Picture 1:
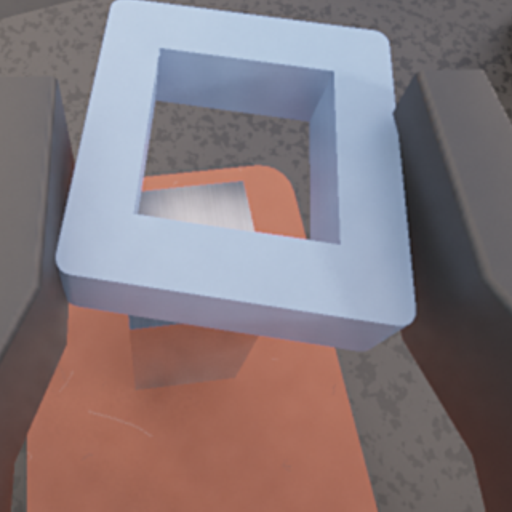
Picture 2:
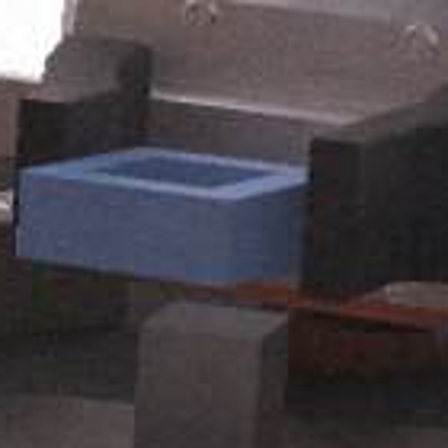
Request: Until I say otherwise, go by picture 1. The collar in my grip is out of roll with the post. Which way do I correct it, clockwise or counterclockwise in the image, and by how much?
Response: Counterclockwise, by 14°.
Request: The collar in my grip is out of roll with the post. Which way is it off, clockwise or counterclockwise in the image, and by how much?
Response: Clockwise, by 14°.
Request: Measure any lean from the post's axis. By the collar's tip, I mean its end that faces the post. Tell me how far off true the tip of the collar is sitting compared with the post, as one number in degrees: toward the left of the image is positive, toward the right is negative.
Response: 2°
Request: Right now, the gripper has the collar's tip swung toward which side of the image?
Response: Left
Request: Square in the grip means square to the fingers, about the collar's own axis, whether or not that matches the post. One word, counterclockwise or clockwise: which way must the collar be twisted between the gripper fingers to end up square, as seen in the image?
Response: counterclockwise
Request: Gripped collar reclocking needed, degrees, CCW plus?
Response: +9°
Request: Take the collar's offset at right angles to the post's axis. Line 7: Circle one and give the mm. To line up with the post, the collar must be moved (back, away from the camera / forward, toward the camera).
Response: Forward, toward the camera, 6 mm
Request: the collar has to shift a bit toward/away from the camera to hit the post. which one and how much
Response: toward, 6 mm
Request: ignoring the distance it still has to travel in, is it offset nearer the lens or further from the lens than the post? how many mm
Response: further from the lens, 6 mm
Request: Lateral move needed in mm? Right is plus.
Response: -3 mm
